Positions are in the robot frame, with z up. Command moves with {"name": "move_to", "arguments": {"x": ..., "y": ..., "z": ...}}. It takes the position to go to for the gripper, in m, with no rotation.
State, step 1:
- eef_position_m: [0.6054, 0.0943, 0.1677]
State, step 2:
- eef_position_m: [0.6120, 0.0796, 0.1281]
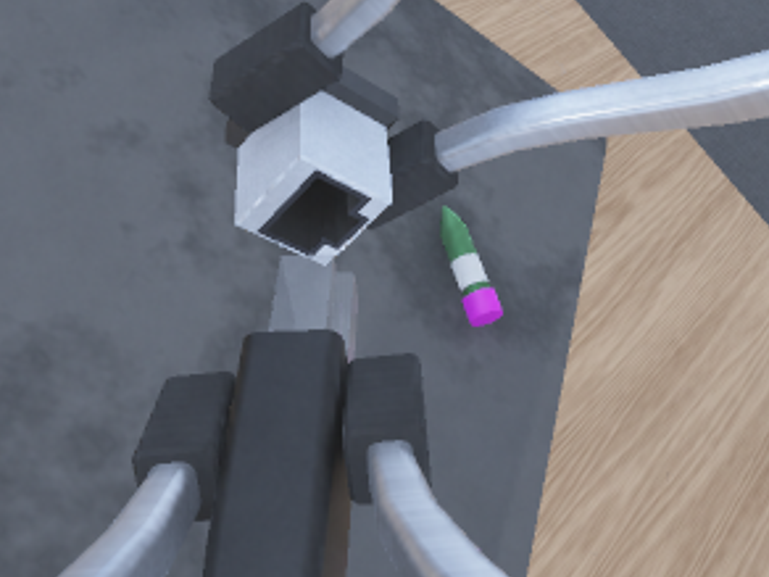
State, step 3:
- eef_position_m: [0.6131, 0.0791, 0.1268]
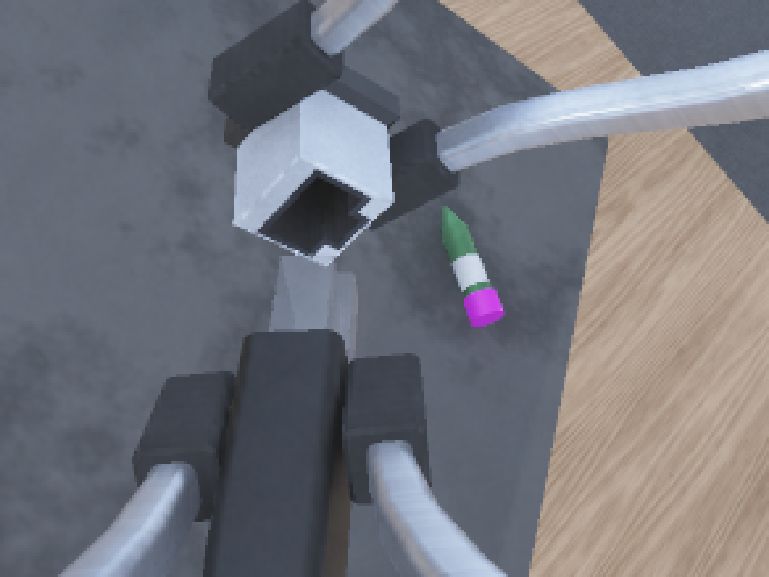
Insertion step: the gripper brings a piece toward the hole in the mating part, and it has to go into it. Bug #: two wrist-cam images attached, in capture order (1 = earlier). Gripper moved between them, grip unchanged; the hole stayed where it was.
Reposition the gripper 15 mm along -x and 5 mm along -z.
{"name": "move_to", "arguments": {"x": 0.5981, "y": 0.0791, "z": 0.1218}}
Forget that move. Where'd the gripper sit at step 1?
[0.6054, 0.0943, 0.1677]
